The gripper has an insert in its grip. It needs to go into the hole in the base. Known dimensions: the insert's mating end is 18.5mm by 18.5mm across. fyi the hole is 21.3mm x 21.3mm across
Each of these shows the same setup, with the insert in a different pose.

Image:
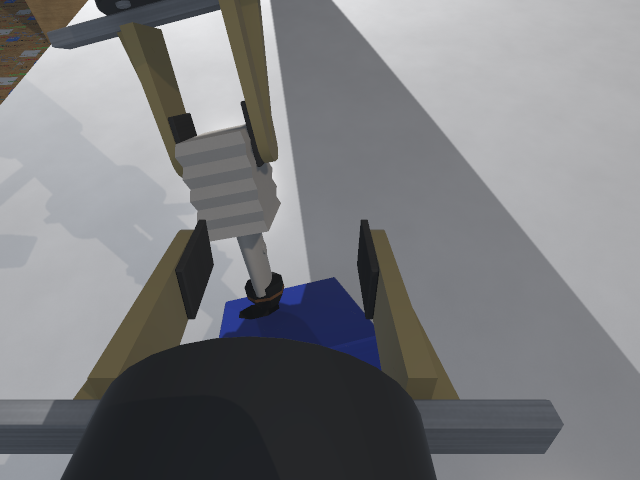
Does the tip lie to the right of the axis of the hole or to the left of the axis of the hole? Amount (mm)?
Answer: 5.9 mm right
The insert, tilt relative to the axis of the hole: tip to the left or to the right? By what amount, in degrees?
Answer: 3.4 degrees right
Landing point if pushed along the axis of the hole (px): (270, 307)
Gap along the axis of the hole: 3.0 mm

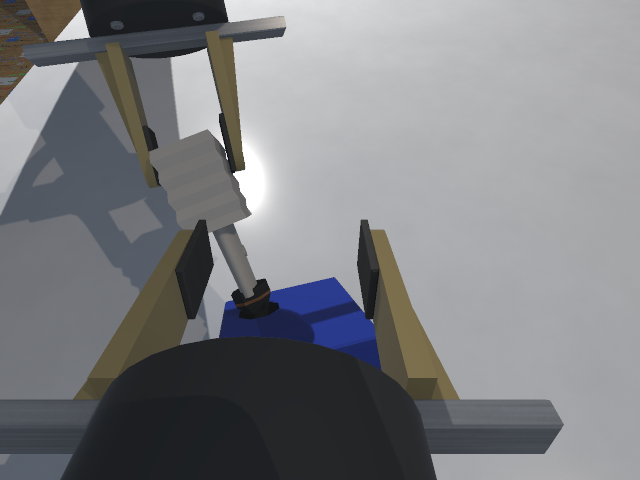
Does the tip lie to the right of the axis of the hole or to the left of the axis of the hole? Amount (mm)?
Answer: 0.3 mm left
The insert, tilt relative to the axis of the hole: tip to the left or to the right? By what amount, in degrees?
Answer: 10.4 degrees right
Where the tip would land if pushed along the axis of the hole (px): (259, 312)
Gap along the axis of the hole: 1.7 mm

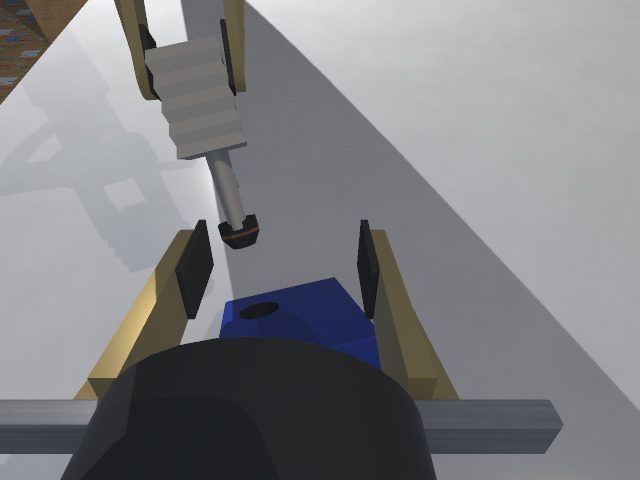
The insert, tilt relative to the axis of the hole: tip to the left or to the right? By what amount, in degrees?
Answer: 4.2 degrees right
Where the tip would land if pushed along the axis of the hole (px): (259, 314)
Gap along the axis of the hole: 36.9 mm

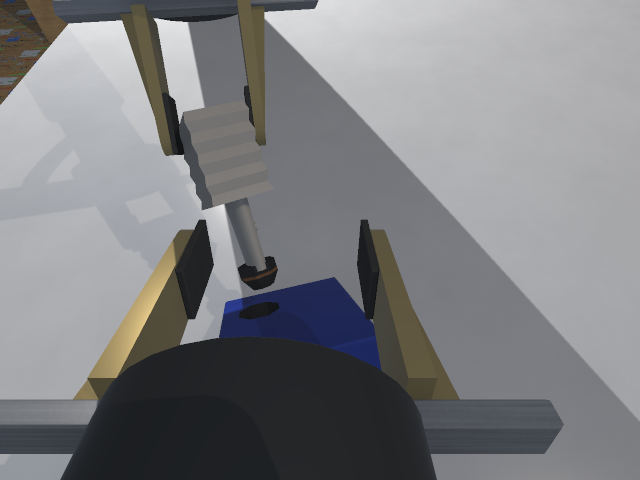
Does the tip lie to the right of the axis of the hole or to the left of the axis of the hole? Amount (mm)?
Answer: 4.7 mm right
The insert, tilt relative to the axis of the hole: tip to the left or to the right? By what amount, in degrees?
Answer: 5.5 degrees right
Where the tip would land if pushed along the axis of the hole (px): (267, 307)
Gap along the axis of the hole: 12.5 mm

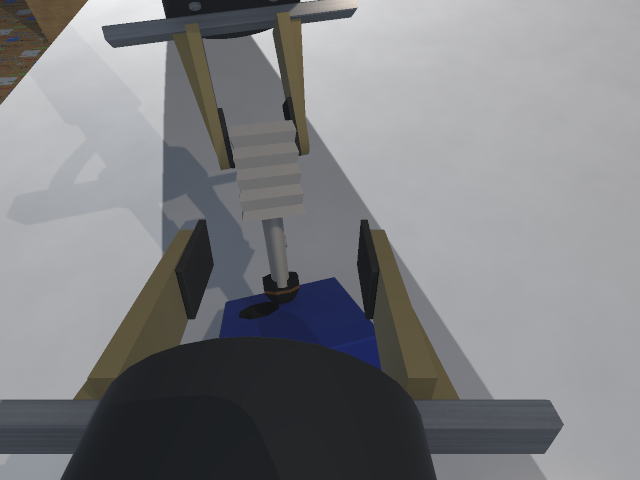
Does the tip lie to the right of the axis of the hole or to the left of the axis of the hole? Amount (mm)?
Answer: 13.5 mm right
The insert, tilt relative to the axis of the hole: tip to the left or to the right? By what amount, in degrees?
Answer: 3.8 degrees left
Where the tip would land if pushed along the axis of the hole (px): (284, 303)
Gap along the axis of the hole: 2.3 mm

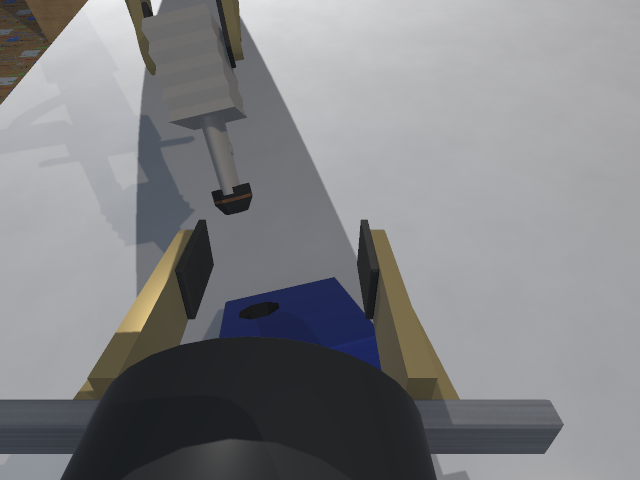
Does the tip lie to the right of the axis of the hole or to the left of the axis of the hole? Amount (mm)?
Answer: 0.1 mm left
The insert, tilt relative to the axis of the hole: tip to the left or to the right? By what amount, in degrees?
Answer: 2.6 degrees right
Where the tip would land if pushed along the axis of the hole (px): (258, 308)
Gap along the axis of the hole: 52.9 mm

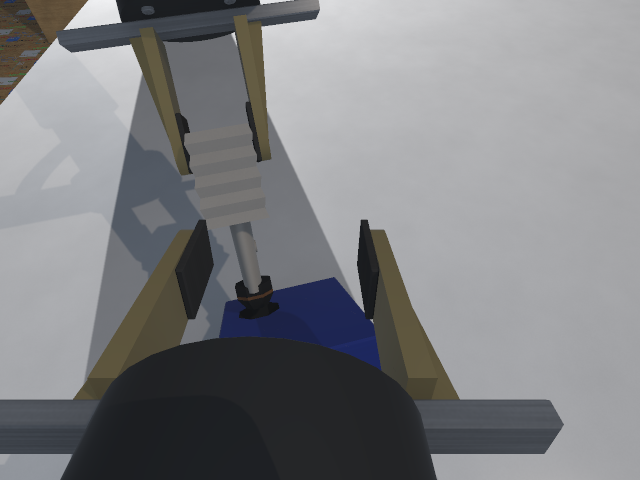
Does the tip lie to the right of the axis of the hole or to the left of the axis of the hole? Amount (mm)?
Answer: 0.0 mm
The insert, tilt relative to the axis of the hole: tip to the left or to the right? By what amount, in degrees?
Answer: 0.0 degrees
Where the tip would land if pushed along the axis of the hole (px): (259, 310)
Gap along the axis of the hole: 3.0 mm

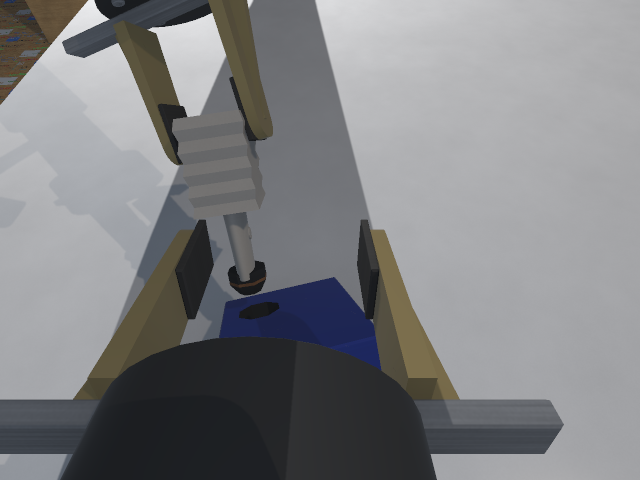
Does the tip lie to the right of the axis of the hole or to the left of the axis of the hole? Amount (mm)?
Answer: 1.9 mm left
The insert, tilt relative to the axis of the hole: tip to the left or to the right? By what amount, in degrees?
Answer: 0.9 degrees left
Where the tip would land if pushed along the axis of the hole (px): (255, 309)
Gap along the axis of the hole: 10.8 mm
